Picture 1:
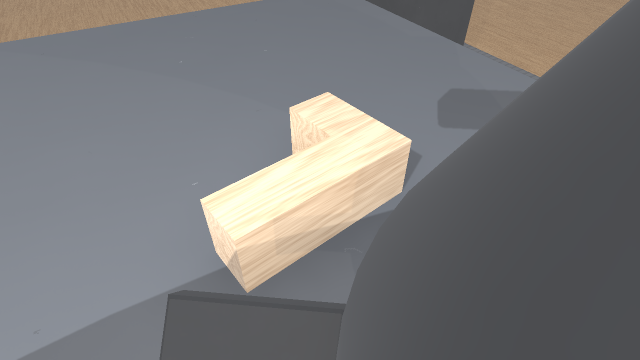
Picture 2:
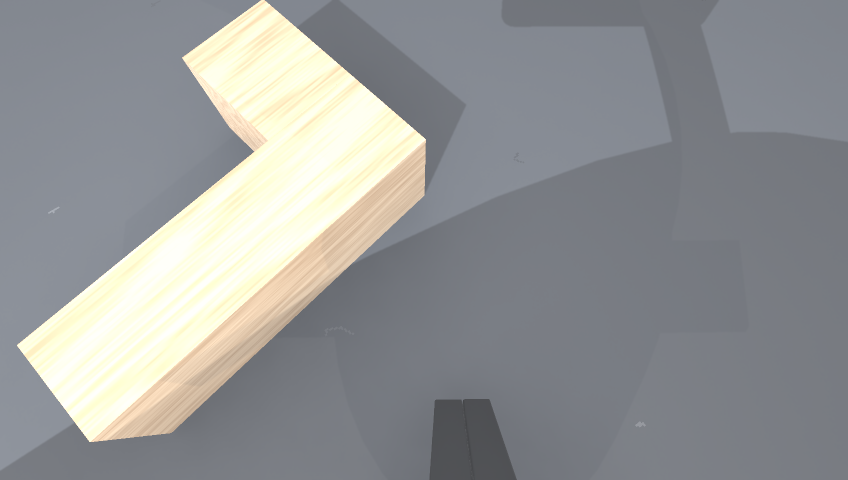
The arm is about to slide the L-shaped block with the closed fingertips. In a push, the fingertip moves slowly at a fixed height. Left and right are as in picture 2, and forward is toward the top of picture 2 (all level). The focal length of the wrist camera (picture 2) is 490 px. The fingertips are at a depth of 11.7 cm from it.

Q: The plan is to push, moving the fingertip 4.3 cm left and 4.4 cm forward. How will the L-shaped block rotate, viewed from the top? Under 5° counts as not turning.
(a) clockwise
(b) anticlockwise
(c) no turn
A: c

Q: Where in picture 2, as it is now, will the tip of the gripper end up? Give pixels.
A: (295, 245)
